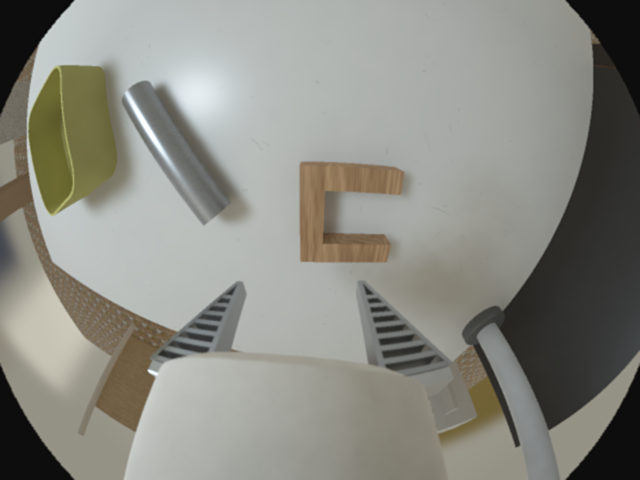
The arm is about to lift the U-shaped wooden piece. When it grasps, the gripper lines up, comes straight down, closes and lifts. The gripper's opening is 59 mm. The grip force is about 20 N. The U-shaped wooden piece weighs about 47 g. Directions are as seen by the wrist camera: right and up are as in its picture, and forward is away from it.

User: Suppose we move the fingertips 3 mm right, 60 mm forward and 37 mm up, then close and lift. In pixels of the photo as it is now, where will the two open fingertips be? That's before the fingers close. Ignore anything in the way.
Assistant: (273, 225) and (347, 224)

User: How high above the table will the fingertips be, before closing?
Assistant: 22 mm

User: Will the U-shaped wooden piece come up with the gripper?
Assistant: No
